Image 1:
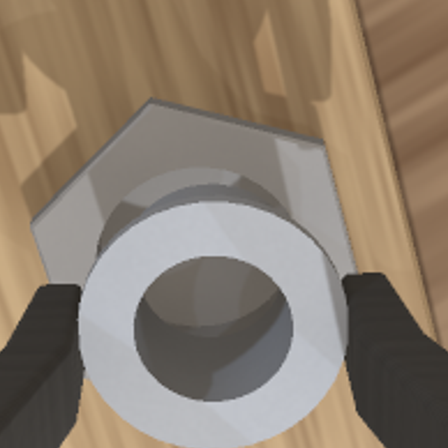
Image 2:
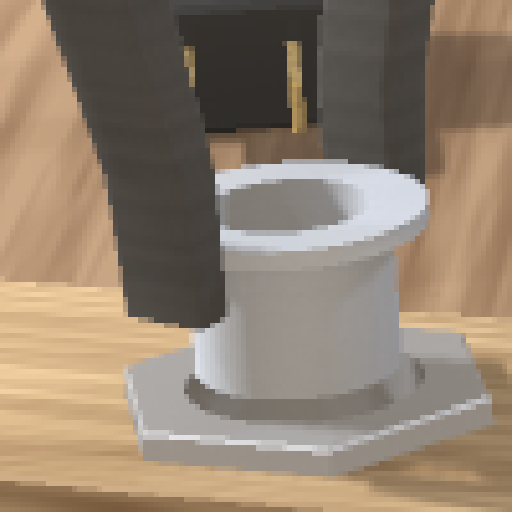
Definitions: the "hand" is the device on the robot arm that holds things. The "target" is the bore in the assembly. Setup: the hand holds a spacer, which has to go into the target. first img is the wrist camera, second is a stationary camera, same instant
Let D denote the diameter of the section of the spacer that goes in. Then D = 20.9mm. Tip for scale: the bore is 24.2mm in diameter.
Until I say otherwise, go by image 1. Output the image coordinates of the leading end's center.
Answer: [210, 270]

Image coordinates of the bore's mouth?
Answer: [199, 267]

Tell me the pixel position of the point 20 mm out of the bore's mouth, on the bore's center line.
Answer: [201, 338]

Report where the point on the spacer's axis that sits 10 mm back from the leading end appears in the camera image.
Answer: [212, 305]

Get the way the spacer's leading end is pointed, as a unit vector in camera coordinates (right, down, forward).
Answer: [0.00, -0.38, 0.92]

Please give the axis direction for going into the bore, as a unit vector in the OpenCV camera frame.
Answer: [0.00, -0.38, 0.92]

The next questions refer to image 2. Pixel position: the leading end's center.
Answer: [298, 364]

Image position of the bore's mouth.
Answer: [304, 381]

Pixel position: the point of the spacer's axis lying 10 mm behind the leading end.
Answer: [291, 269]

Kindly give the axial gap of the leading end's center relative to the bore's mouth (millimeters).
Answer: 2

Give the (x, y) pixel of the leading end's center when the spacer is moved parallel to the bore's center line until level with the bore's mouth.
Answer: [300, 385]

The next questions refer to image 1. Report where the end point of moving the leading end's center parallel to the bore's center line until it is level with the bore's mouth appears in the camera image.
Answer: [210, 263]

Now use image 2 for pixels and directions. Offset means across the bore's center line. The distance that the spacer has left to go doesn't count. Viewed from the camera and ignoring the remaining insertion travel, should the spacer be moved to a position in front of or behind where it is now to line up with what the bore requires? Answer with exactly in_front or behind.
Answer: behind
